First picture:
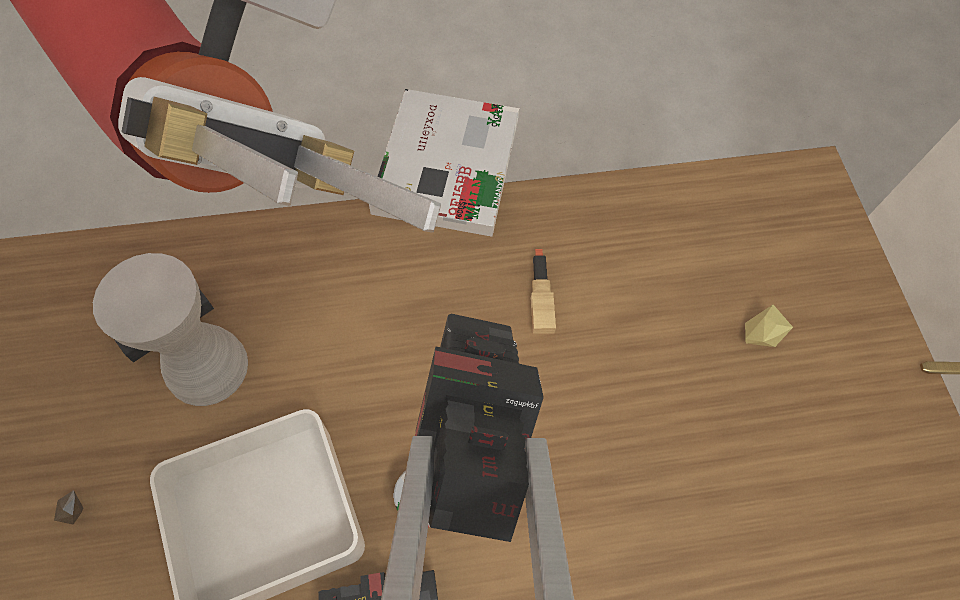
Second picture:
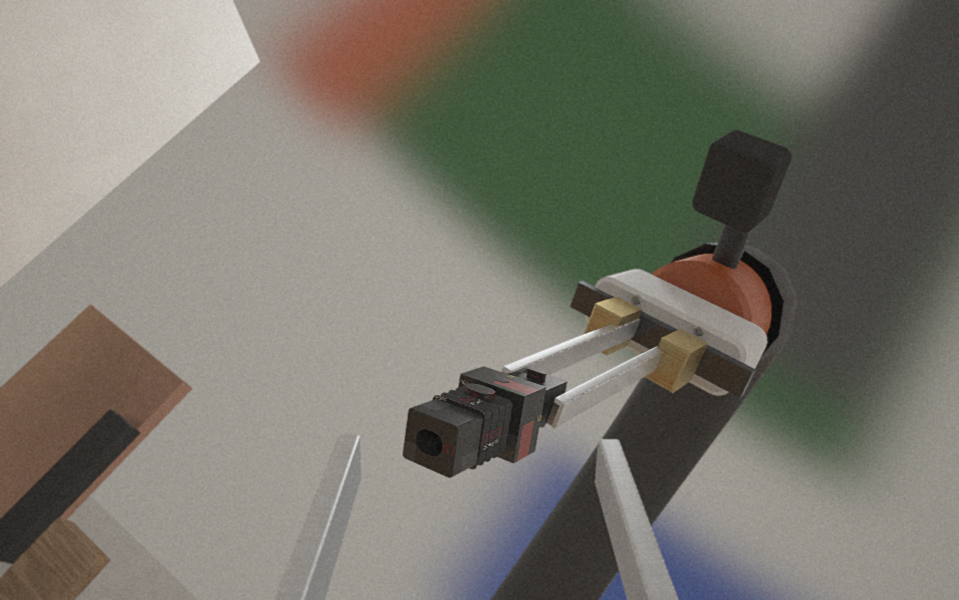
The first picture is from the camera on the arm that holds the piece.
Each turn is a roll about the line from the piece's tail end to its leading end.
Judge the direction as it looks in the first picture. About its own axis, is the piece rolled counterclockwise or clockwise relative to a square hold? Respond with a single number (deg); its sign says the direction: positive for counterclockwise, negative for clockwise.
-12
